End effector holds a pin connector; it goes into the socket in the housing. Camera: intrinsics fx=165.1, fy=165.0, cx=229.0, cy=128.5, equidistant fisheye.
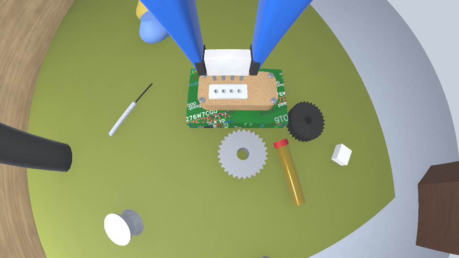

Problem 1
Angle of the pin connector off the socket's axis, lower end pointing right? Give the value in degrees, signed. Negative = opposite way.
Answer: 0

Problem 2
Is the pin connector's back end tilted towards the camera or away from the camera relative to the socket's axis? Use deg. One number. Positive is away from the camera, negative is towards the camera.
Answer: -1

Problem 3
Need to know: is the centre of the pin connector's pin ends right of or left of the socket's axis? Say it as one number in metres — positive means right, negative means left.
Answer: 0.000

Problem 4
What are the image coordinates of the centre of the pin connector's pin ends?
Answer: (227, 79)

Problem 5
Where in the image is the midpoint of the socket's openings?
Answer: (228, 90)

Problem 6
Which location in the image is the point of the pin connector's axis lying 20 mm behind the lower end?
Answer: (227, 66)

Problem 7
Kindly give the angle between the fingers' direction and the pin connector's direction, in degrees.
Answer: 1

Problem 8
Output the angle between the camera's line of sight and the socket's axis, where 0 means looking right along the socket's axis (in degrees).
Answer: 27

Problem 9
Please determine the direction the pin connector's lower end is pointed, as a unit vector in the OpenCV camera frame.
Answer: [0.00, 0.22, 0.97]

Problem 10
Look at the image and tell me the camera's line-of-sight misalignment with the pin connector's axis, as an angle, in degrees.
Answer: 30

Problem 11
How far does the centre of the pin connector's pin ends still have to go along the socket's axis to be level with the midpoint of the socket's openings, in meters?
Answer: 0.024 m

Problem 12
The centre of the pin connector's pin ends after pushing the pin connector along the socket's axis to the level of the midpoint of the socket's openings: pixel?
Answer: (228, 90)
